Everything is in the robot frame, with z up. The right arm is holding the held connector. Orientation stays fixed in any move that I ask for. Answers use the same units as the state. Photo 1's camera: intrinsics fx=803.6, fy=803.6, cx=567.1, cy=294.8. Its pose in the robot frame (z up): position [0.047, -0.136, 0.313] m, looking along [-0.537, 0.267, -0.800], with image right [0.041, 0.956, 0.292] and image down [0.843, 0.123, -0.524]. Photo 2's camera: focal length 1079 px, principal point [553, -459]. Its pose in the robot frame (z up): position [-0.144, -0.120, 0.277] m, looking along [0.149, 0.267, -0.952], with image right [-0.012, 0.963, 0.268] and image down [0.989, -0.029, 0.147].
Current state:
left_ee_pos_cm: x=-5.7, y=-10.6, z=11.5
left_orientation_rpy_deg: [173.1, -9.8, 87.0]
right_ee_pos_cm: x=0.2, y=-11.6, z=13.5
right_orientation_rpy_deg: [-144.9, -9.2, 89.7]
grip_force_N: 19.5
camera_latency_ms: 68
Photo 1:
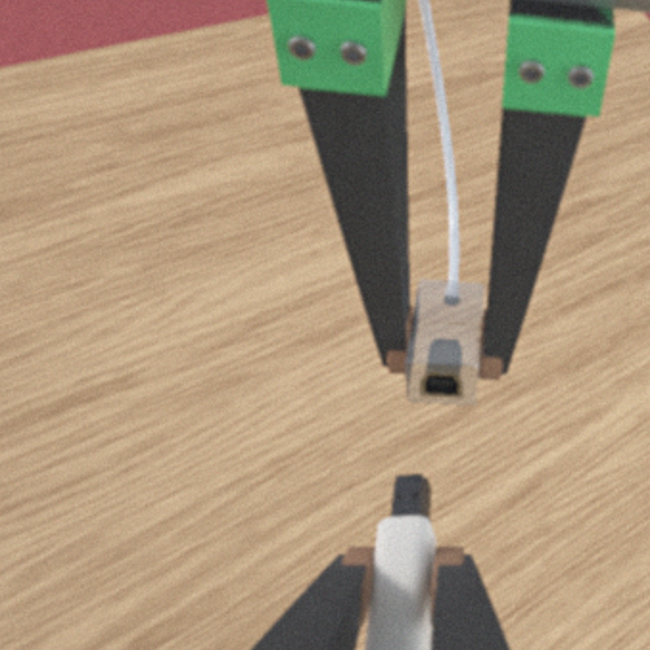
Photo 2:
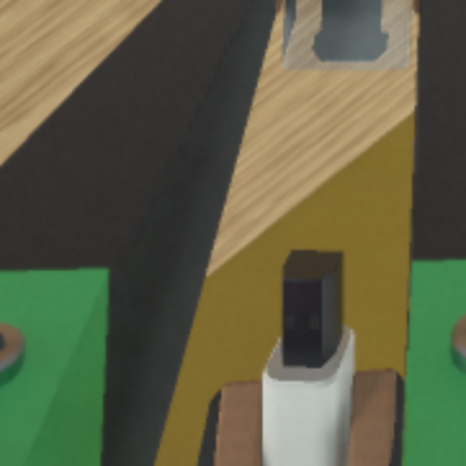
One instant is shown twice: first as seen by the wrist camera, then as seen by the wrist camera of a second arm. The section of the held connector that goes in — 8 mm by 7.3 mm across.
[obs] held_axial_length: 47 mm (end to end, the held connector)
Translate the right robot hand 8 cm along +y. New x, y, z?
x=0.2, y=-3.6, z=13.5

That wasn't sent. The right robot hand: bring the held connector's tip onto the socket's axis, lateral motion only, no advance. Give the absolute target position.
x=0.3, y=-11.2, z=13.3
